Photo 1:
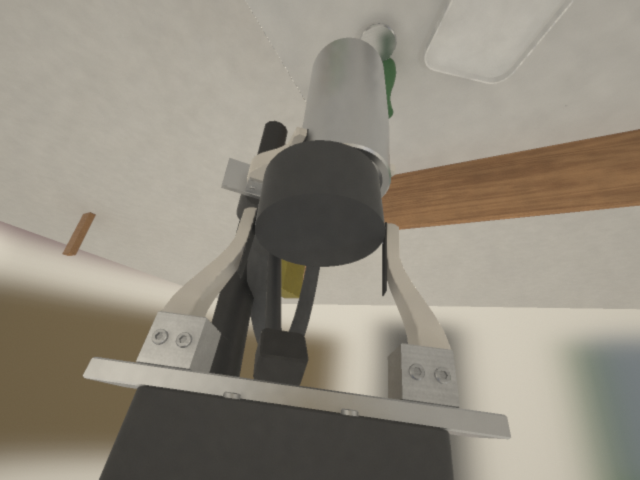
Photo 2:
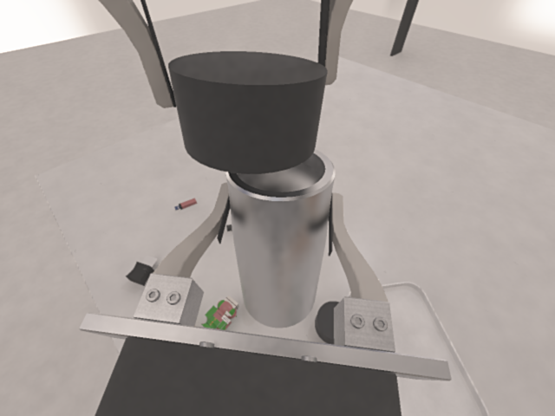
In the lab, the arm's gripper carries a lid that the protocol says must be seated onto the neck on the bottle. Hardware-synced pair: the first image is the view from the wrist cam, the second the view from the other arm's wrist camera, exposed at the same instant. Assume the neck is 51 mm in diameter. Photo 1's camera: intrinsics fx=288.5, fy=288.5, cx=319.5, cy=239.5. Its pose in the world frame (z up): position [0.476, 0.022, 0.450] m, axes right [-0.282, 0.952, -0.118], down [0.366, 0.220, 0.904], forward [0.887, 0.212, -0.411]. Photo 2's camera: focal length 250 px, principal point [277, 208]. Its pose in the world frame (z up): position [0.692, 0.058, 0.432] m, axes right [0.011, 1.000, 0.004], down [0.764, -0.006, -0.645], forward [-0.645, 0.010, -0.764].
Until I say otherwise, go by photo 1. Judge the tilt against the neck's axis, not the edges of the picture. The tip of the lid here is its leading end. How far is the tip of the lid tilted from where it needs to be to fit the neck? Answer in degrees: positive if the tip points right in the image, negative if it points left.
-3°
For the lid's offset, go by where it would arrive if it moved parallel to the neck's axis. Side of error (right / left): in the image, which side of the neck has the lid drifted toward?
Left
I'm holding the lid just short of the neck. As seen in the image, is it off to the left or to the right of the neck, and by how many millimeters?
To the left, 11.5 mm
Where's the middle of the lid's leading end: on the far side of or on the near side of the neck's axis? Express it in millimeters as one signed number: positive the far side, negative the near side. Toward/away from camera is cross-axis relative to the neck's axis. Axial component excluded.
-7.3
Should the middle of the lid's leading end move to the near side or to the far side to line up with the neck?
Far side
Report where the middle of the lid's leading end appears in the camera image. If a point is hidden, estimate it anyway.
[321, 187]
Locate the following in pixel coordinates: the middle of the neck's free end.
[343, 183]
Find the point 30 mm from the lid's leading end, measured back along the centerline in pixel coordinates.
[319, 236]
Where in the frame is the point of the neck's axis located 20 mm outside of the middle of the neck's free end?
[342, 211]
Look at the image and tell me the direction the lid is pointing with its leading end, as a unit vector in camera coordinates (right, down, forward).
[0.02, -0.84, 0.55]
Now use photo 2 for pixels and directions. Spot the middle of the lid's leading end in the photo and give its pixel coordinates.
[251, 140]
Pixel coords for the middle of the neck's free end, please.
[280, 165]
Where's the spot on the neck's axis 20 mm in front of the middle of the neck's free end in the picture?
[280, 123]
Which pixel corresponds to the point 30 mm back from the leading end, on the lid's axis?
[250, 64]
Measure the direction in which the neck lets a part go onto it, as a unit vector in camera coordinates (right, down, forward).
[0.00, 0.76, 0.65]
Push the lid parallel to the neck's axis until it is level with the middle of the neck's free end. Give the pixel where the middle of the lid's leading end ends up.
[253, 161]
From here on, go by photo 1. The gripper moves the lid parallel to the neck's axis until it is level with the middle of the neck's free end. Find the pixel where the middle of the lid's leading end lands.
[322, 171]
